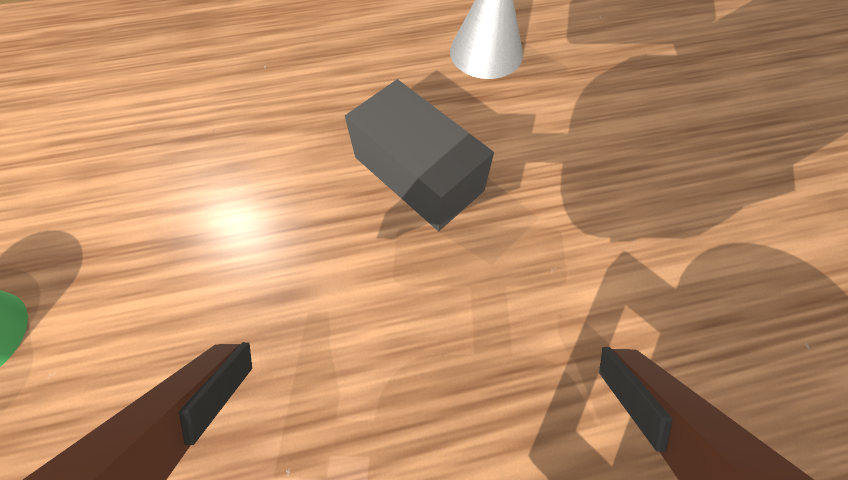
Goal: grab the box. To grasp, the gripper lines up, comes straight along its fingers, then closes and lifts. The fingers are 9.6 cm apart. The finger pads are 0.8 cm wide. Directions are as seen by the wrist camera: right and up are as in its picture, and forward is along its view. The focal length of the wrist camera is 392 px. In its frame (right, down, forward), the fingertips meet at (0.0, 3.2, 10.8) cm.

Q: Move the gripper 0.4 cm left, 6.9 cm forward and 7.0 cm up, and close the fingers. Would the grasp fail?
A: No
